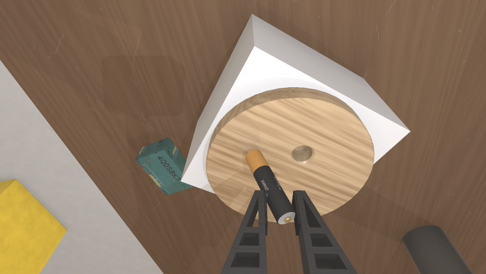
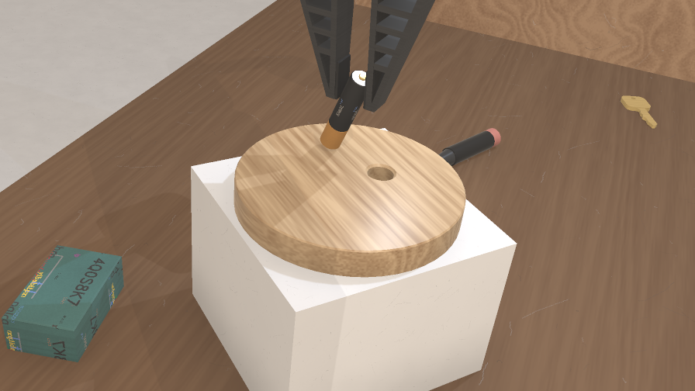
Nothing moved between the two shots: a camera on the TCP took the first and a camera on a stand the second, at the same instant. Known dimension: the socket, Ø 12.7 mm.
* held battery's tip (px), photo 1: (253,155)
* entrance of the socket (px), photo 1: (302,154)
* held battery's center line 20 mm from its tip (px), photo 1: (266,180)
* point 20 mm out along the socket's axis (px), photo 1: (308,178)
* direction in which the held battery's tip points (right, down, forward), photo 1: [-0.34, -0.64, 0.69]
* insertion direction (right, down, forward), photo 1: [0.02, -0.59, 0.81]
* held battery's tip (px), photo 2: (330,141)
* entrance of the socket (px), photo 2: (380,172)
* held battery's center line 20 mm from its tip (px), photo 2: (343,114)
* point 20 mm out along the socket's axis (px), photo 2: (386,135)
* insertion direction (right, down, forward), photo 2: [-0.10, 0.83, 0.56]
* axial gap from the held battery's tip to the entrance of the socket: 3.6 mm
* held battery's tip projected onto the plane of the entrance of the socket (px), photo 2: (329,148)
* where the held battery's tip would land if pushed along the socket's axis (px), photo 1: (252,151)

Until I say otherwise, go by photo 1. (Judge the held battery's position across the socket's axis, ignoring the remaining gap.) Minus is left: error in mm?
-29.4 mm

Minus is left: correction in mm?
29.4 mm

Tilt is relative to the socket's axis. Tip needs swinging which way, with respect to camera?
Away from the camera.

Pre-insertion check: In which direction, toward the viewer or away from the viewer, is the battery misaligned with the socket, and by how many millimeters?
Toward the viewer, 8.0 mm

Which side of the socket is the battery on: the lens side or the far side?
the lens side

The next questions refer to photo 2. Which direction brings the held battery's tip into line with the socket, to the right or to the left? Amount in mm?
25.9 mm right

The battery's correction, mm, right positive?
25.9 mm
